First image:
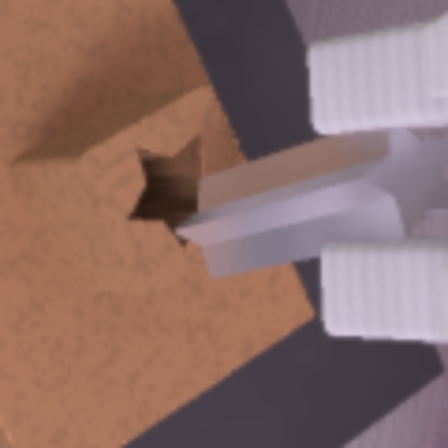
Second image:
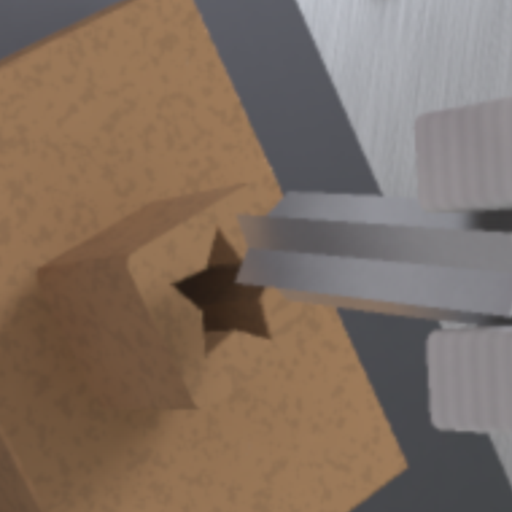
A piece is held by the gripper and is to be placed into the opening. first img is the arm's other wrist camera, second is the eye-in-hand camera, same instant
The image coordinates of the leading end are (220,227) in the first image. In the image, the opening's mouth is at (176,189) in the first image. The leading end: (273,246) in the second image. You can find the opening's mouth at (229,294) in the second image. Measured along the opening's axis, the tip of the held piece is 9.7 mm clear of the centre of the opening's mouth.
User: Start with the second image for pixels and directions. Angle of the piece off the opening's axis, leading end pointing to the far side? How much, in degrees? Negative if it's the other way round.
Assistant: -2

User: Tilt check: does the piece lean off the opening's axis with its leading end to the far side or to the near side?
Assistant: near side

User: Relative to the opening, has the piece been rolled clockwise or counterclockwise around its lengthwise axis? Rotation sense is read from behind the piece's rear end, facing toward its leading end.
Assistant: clockwise

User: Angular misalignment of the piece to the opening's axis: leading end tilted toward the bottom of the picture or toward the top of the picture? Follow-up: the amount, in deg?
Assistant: up, 8°

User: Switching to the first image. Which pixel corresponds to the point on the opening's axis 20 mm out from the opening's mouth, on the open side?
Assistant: (262,187)

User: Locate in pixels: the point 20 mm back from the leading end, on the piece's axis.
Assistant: (305,205)

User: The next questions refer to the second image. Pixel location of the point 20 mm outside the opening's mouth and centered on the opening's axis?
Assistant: (334,283)

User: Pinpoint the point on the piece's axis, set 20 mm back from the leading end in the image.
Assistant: (395,258)

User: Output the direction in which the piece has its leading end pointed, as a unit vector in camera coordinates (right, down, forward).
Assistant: [-0.62, -0.10, 0.78]

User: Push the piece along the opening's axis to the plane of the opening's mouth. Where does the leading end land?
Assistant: (225,253)

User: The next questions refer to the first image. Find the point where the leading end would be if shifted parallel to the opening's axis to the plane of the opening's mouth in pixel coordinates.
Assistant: (180,227)
